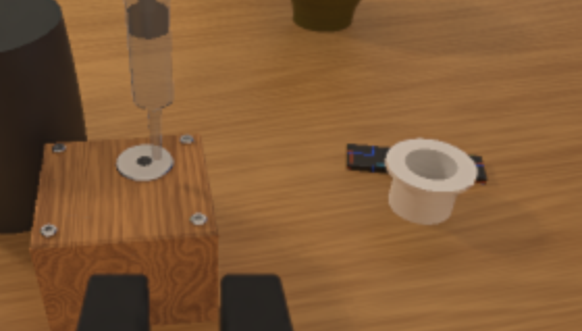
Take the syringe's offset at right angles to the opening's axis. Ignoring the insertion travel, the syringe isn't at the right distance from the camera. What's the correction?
Move it farther from the camera.

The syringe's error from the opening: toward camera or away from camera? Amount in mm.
Toward camera, 7.0 mm.

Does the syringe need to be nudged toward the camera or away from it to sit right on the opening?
Away from it

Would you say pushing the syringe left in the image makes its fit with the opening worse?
No

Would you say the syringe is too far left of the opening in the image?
No

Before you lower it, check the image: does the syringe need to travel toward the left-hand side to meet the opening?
Yes
